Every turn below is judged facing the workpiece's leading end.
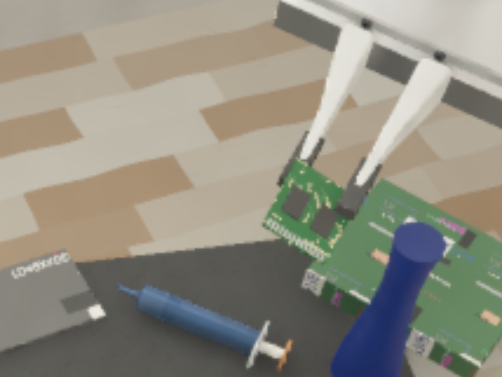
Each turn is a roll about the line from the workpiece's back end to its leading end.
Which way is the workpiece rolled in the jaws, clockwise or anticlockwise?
clockwise
